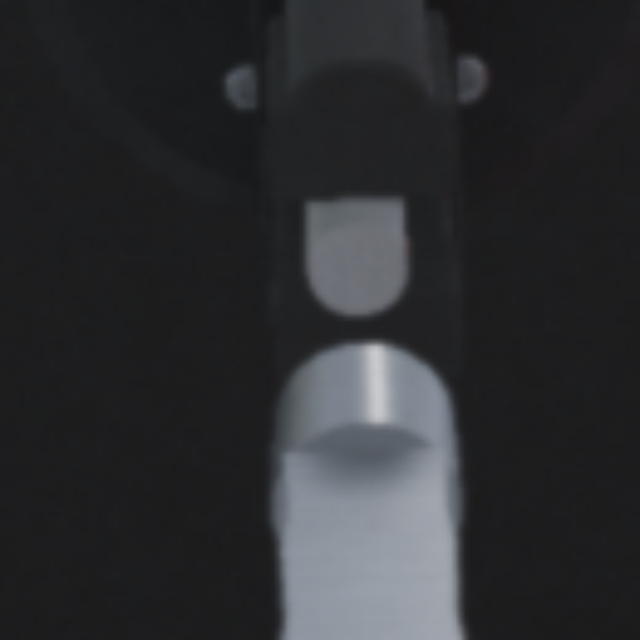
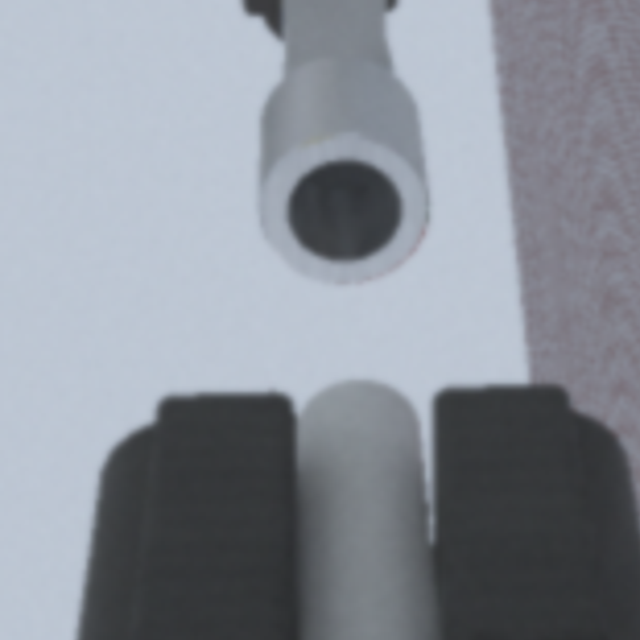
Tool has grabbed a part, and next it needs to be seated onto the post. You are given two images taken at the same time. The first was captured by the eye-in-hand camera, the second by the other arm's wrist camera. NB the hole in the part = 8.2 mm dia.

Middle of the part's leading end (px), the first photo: (363,423)
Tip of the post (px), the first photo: (357,269)
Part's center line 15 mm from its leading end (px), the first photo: (367,526)
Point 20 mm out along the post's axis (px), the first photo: (362,378)
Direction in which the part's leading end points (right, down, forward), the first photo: [-0.03, -0.31, 0.95]
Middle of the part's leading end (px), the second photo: (344,211)
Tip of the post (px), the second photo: (358,433)
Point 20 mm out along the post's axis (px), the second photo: (348,264)
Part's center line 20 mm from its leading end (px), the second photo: (337,85)
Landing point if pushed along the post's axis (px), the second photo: (358,433)
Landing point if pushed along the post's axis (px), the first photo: (357,269)
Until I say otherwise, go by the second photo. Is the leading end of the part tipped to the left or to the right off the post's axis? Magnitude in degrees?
0 degrees
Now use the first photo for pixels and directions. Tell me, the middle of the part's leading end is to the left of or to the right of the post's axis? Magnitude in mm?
0.0 mm
